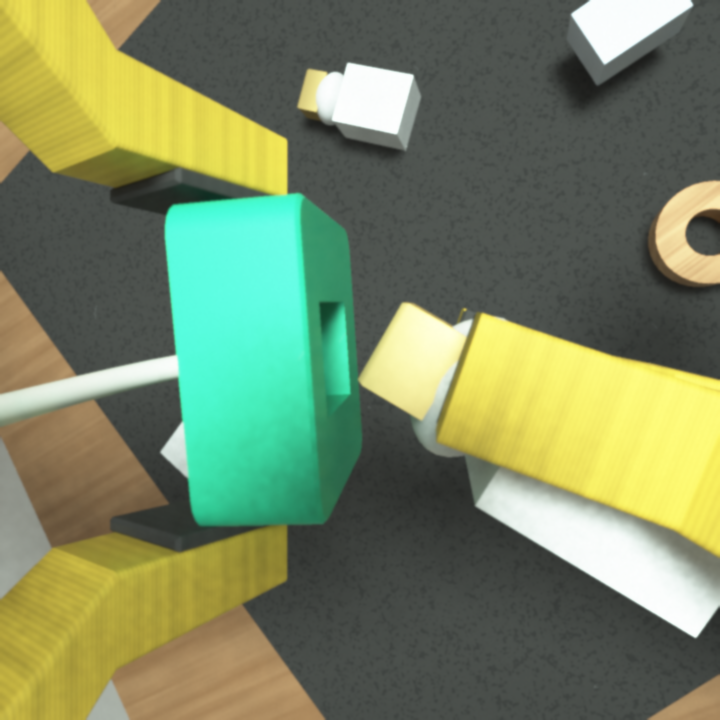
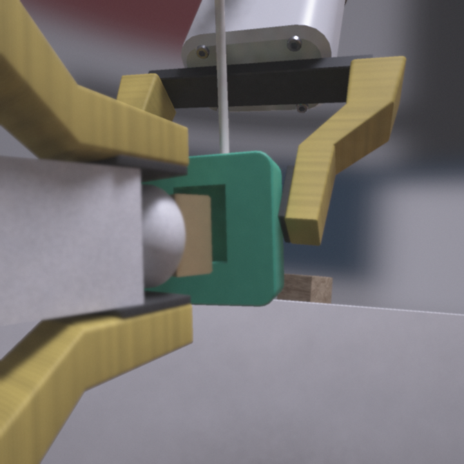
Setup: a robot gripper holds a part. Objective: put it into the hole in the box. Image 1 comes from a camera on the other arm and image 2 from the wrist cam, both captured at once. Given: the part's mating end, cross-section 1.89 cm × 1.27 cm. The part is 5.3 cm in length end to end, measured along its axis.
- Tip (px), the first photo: [385, 337]
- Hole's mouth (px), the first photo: [336, 353]
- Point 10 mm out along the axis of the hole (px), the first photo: [404, 349]
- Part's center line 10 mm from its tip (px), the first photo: [442, 371]
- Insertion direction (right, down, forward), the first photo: [-0.99, 0.06, 0.13]
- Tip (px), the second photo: [196, 234]
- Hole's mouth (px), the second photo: [199, 224]
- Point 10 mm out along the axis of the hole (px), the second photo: [185, 223]
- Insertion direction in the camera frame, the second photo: [0.27, 0.00, 0.96]
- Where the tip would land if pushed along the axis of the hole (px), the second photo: [206, 234]
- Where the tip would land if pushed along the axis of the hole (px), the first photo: [338, 340]
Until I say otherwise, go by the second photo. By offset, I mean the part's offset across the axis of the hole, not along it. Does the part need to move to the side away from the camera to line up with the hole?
Yes
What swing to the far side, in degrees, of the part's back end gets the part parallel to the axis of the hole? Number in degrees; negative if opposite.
-33.8
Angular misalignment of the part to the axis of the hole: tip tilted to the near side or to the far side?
Near side
